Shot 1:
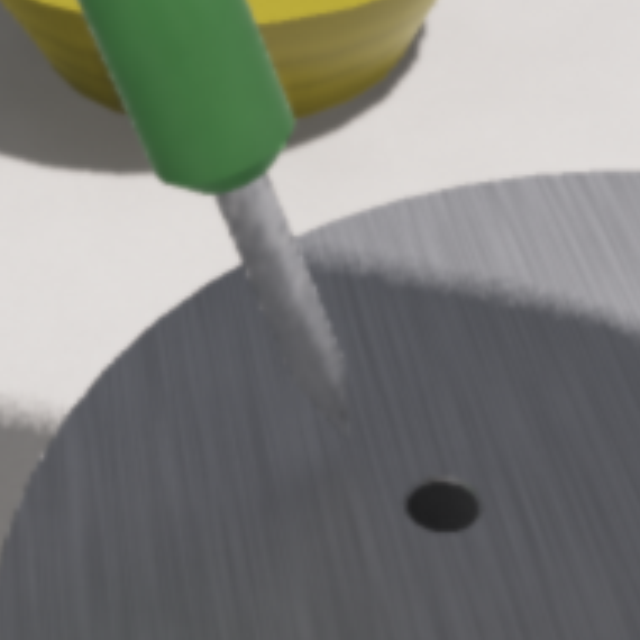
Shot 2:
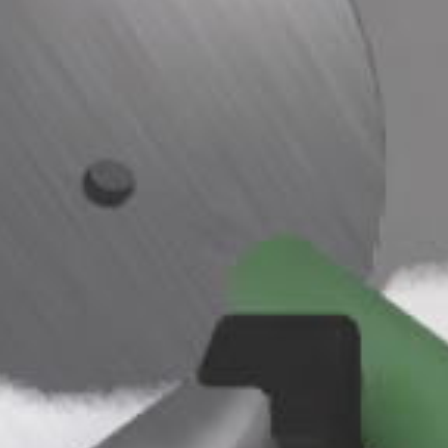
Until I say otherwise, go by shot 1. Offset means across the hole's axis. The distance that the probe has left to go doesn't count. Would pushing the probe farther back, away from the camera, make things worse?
Yes
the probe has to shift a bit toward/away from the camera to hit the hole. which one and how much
toward, 5 mm
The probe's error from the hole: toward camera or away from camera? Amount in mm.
Away from camera, 5 mm.
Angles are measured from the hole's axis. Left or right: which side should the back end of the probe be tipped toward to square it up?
Right
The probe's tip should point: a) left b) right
a
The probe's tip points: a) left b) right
b
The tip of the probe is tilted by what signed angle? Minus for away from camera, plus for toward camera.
+7.4°
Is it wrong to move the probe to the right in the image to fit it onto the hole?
No
